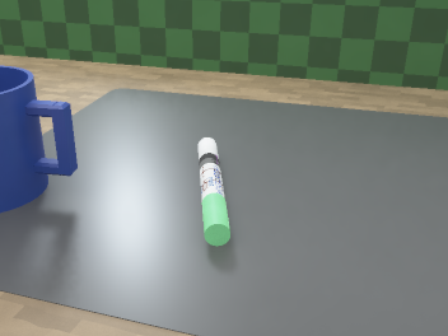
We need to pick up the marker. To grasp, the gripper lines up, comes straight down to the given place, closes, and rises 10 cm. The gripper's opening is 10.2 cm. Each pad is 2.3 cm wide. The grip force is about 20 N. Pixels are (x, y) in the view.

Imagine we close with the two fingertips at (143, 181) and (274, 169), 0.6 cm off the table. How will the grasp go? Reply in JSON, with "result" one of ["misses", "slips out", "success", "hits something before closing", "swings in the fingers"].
{"result": "success"}
